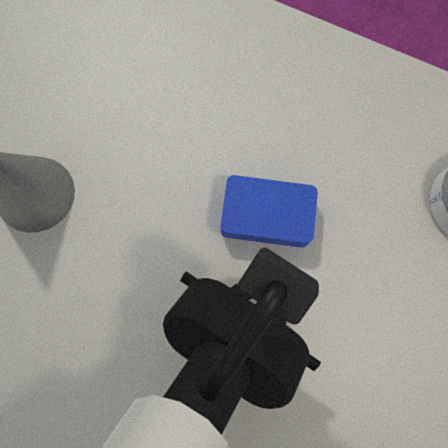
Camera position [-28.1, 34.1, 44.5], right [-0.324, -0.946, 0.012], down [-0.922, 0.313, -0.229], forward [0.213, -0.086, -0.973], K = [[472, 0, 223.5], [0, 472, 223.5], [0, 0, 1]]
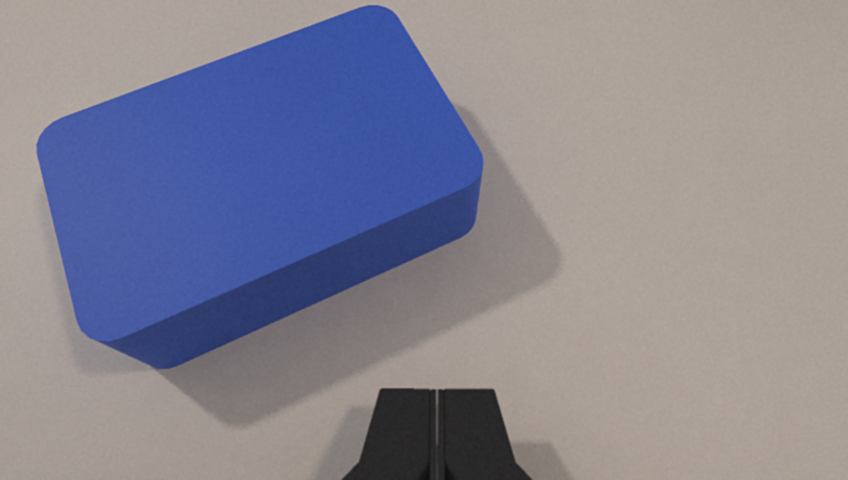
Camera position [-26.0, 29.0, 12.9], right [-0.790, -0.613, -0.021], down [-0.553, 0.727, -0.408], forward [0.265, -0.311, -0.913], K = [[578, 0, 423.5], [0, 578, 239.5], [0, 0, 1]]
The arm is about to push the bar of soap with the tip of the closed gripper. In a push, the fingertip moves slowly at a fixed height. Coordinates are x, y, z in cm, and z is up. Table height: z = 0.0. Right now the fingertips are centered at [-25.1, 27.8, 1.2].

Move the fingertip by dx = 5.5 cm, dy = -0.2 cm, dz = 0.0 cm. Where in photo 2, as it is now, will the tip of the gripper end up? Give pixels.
[245, 246]

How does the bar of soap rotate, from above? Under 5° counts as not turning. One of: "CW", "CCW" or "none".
CW

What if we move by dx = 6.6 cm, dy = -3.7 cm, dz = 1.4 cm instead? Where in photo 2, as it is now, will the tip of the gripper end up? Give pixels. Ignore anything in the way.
[302, 82]
